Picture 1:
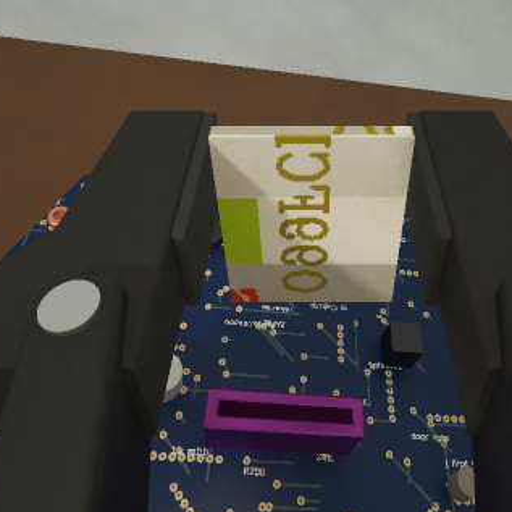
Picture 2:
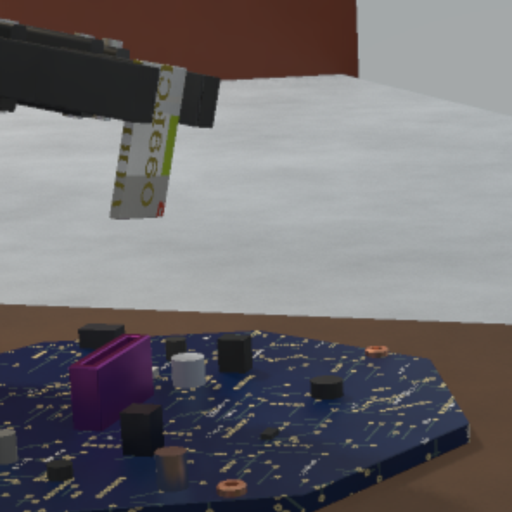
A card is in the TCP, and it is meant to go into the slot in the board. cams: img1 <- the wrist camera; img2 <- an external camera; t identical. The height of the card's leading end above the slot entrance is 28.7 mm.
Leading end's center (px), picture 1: (311, 296)
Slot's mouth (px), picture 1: (286, 411)
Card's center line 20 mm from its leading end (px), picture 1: (311, 203)
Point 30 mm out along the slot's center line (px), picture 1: (312, 347)
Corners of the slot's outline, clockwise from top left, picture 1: (219, 399), (353, 407), (353, 423), (217, 415)
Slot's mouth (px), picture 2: (110, 349)
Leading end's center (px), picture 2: (137, 217)
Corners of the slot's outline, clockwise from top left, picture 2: (80, 364), (127, 335), (138, 336), (92, 364)
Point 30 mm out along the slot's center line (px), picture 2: (100, 210)
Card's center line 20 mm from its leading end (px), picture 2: (151, 122)
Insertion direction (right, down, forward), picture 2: [0.00, 0.96, 0.28]
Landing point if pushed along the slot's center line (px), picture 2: (146, 351)
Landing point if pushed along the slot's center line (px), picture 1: (288, 364)

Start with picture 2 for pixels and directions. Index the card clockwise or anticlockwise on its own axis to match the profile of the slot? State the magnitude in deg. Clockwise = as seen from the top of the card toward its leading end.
0°

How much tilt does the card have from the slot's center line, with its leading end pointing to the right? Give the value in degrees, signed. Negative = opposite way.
-13

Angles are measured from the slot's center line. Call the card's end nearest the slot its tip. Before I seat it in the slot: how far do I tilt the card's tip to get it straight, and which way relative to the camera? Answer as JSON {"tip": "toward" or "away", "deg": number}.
{"tip": "away", "deg": 4}

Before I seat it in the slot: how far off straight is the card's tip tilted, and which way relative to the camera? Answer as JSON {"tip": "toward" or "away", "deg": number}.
{"tip": "toward", "deg": 4}

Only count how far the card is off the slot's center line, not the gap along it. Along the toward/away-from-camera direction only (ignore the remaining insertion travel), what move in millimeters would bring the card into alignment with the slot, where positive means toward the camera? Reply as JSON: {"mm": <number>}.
{"mm": -3}

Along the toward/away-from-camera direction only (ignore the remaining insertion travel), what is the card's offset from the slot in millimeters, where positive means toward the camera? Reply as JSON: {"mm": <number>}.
{"mm": 3}
